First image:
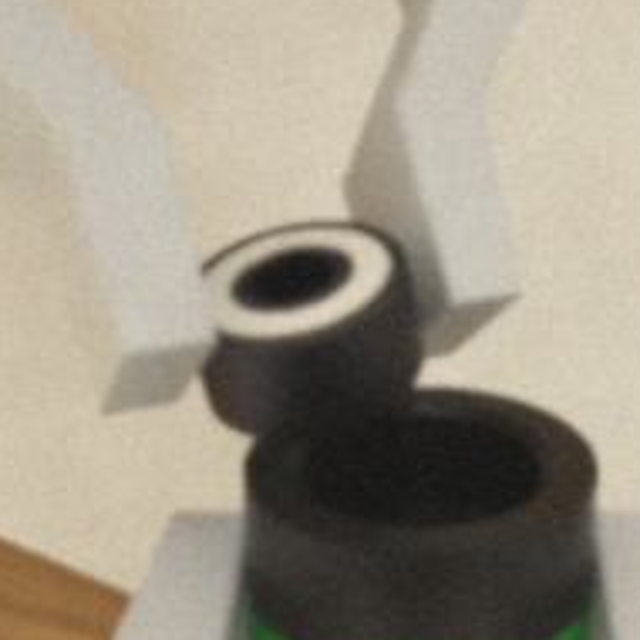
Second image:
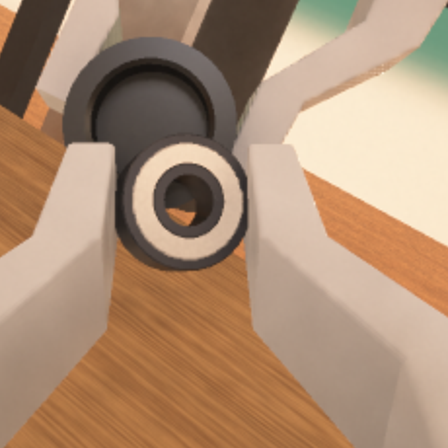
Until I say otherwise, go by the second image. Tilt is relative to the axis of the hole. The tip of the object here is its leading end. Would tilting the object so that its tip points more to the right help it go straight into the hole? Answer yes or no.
yes

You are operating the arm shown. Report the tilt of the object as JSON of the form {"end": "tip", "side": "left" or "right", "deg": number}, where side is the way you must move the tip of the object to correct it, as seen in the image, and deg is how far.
{"end": "tip", "side": "right", "deg": 14}

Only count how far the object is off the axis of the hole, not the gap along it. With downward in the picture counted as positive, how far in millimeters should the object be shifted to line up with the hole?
-16 mm

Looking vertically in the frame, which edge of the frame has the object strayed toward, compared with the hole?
The bottom edge

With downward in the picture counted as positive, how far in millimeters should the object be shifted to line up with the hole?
-16 mm

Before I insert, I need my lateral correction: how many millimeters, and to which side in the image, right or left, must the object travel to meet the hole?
5 mm, left

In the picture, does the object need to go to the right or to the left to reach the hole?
It needs to go to the left.

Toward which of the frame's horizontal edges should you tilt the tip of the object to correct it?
Toward the top edge
